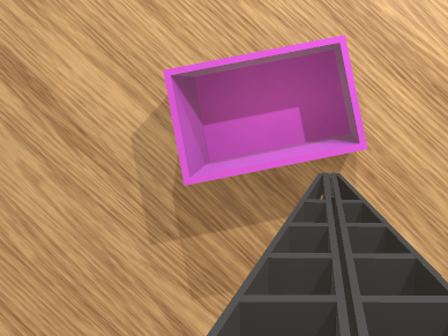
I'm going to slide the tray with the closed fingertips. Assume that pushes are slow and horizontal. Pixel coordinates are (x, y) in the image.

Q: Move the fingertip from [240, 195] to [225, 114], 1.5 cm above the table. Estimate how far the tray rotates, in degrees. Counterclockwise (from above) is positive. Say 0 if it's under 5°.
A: -27
